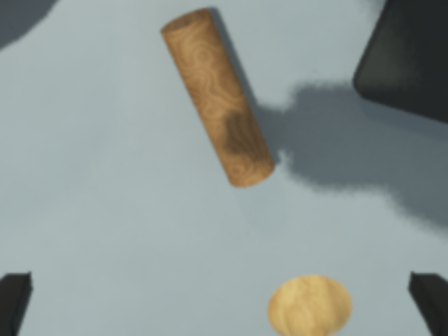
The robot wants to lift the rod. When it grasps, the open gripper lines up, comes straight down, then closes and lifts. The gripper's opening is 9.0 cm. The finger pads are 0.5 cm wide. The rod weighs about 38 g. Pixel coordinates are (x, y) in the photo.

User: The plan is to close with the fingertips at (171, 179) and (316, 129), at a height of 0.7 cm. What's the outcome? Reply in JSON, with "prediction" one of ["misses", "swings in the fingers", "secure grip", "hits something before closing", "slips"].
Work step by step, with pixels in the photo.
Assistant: Way in: clear.
The fingers overlap it by 2.2 cm from their tips.
Width at the pads: 2.8 cm
Once gripped, the pads press on it head-on.
Weight: about 38 g
Center of mass: (219, 100), 4.0 cm horizontally from the middle of where it's gripped
The pads can hold that.
Answer: {"prediction": "secure grip"}
